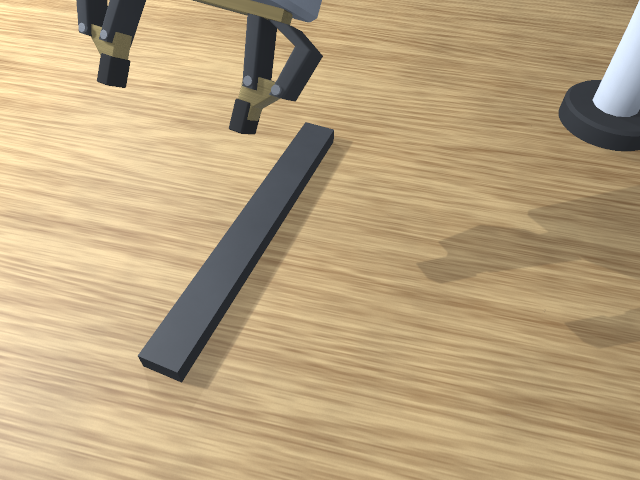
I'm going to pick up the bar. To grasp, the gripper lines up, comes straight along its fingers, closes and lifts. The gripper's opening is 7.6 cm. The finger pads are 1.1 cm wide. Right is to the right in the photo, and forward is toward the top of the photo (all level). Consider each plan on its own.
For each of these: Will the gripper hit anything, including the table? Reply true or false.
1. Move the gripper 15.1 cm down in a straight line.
true
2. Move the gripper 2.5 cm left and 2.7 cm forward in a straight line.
false
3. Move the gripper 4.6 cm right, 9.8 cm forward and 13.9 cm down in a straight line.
true
